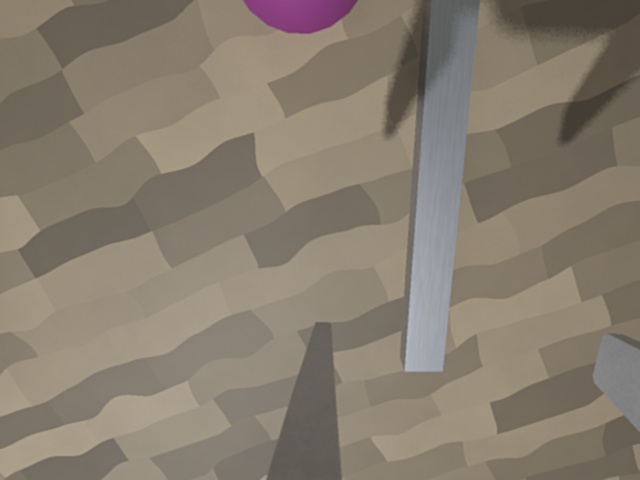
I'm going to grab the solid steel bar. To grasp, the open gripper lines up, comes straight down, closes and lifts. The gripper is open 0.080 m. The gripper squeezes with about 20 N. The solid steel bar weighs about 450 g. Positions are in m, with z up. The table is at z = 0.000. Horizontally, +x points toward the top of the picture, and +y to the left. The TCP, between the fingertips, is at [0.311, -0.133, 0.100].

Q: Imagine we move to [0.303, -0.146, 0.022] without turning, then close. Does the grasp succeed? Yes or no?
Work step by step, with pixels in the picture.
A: Open fingertips: [352, 277] and [509, 283]
Their height above the table: 0.022 m
Way in: clear.
Between the pads: nothing. They close 0.007 m short of it.
Answer: No
